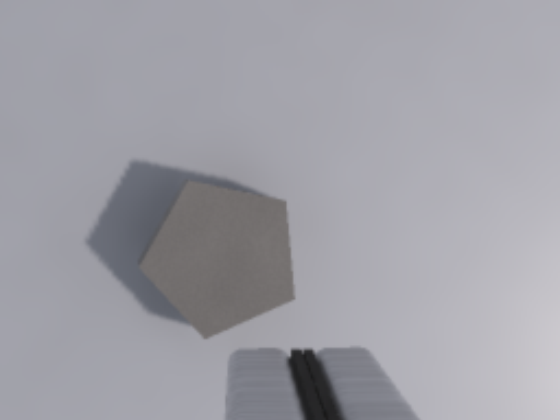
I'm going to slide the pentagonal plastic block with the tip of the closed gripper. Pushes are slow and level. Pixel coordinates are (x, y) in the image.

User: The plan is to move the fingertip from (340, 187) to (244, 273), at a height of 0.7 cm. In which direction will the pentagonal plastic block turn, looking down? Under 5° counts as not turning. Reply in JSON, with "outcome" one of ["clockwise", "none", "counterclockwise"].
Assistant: {"outcome": "clockwise"}
